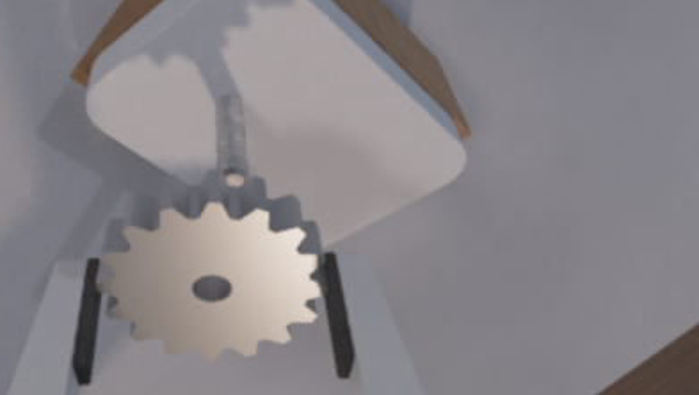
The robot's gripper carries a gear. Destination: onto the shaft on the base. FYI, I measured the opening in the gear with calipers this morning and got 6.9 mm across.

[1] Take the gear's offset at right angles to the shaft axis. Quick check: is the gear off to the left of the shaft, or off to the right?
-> It's off to the left.
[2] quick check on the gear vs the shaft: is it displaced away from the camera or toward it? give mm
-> toward the camera, 2.7 mm
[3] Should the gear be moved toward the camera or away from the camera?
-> away from the camera
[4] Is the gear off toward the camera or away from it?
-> toward
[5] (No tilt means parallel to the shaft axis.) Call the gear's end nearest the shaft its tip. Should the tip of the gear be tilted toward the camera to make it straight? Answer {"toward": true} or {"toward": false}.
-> {"toward": true}
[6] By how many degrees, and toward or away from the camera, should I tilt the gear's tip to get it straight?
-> 8.4 degrees, toward the camera.
